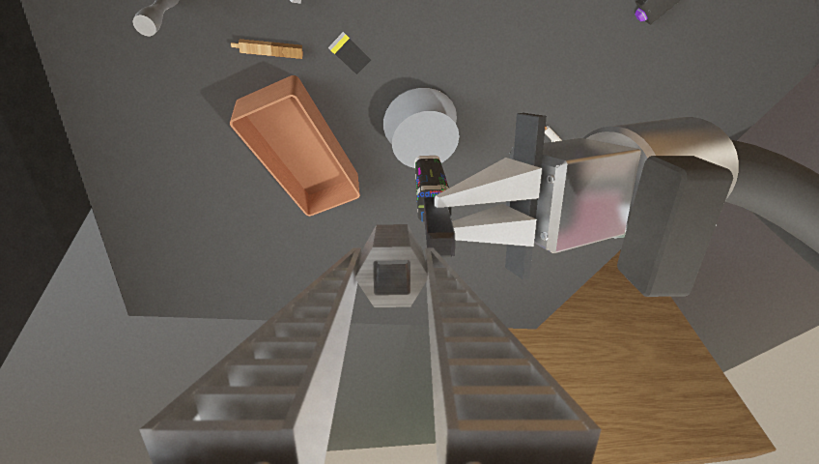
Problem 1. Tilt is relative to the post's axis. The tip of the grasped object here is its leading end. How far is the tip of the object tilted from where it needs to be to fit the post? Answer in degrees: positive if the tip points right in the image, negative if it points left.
-3°

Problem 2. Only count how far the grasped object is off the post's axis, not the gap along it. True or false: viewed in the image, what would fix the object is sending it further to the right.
True

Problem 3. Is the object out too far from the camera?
No

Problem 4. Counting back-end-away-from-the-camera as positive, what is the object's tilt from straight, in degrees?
-8 degrees

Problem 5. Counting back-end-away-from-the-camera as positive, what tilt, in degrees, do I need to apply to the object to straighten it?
8 degrees

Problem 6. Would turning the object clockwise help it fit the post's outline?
No.
